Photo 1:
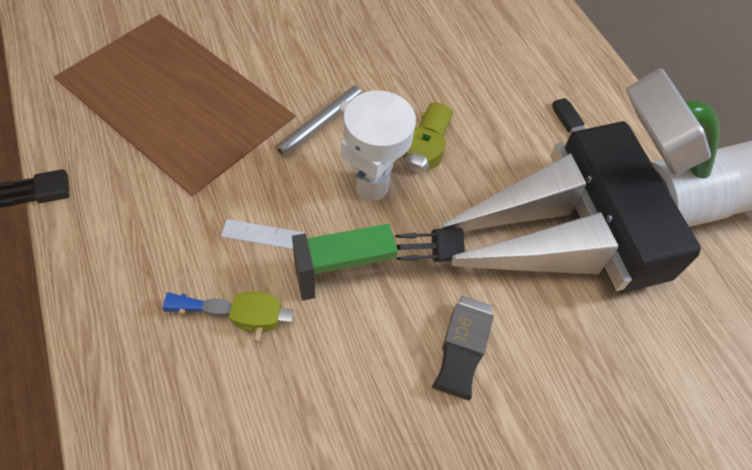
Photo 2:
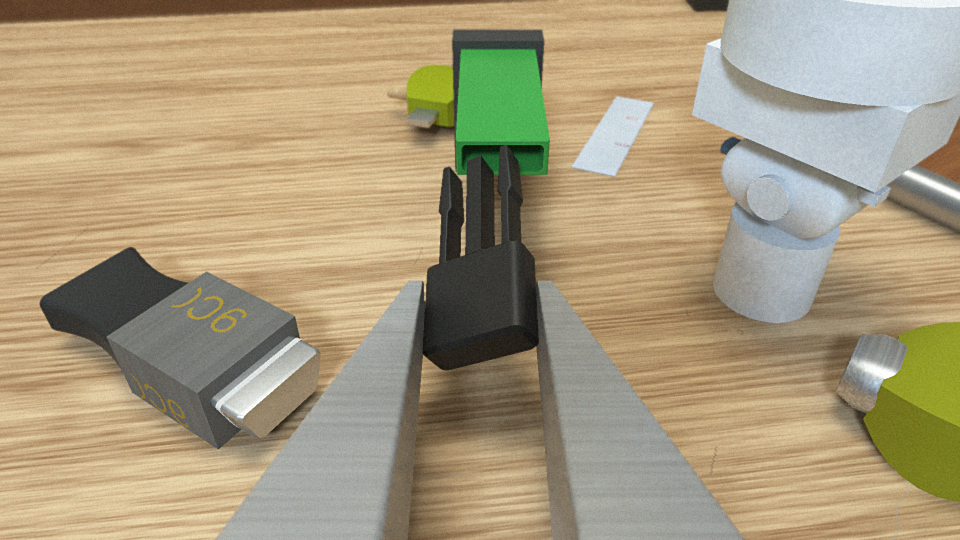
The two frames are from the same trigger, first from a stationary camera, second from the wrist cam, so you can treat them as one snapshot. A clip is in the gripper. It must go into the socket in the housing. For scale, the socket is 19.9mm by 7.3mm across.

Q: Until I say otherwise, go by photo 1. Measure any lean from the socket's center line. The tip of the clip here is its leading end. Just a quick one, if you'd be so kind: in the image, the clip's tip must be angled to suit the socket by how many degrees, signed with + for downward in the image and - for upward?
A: +7°
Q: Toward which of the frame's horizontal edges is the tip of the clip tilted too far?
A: Toward the top edge
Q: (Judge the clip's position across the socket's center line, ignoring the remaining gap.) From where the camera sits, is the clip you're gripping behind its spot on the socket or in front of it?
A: In front
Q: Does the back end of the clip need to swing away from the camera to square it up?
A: No
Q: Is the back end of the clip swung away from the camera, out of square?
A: Yes
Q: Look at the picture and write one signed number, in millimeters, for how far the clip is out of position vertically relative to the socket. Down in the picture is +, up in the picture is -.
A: +5.1 mm
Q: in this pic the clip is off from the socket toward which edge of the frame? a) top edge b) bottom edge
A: b
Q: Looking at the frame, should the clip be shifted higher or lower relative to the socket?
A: Higher
